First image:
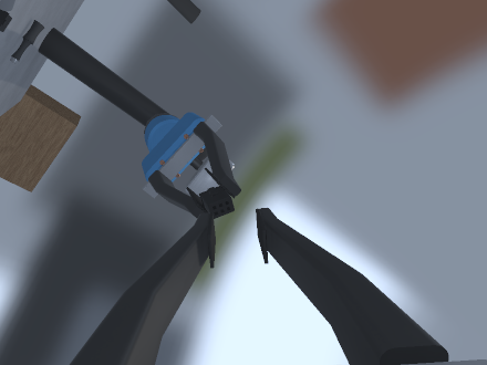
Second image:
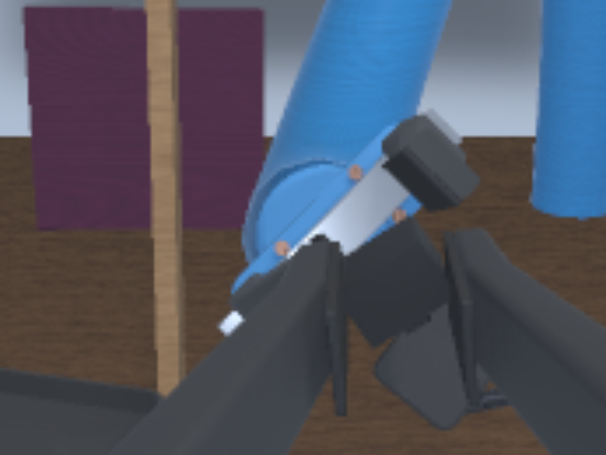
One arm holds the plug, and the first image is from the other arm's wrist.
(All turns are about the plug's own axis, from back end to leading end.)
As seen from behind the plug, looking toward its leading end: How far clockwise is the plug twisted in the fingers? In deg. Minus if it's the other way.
-29
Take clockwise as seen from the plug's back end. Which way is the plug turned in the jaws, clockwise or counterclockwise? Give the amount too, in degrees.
counterclockwise, 29 deg
